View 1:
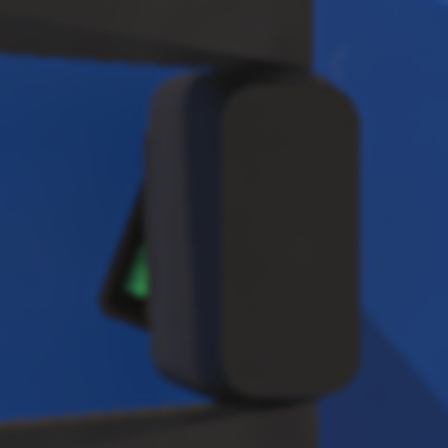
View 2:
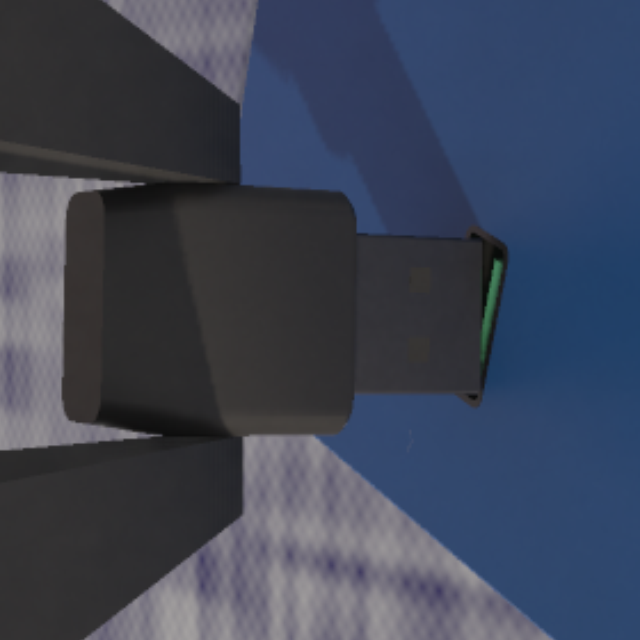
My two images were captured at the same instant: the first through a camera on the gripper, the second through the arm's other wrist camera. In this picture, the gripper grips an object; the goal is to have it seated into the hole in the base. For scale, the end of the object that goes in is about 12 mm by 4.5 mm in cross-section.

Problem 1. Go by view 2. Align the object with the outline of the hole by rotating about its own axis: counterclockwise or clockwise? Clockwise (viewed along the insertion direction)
clockwise

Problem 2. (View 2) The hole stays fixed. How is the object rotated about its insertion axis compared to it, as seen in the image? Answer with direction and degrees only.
counterclockwise 21.3 degrees

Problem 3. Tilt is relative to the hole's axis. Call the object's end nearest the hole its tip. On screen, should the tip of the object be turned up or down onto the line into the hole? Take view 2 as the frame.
up

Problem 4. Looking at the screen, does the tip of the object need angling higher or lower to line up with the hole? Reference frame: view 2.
Higher

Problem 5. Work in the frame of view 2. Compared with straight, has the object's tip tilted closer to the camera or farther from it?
Closer to the camera.

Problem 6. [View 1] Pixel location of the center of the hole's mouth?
[179, 225]

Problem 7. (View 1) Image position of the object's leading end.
[180, 225]

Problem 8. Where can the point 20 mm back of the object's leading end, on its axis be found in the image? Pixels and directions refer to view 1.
[246, 234]

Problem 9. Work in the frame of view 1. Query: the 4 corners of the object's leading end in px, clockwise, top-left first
[143, 127], [216, 128], [217, 321], [144, 322]

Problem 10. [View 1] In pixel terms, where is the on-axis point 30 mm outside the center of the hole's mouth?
[262, 210]

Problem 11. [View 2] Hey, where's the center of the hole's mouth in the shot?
[474, 316]

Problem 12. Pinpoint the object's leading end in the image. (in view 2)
[468, 316]

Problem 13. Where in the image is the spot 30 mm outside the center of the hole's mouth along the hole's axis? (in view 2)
[116, 329]

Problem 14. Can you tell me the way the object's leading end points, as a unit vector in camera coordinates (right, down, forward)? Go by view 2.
[0.82, 0.02, 0.57]

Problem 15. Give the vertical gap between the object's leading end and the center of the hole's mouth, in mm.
0.5

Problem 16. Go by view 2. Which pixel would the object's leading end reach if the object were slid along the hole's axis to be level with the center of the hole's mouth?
[474, 316]

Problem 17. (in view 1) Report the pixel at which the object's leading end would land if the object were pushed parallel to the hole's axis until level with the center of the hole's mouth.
[179, 225]

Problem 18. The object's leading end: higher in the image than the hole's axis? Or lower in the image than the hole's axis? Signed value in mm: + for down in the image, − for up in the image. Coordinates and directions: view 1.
0.0
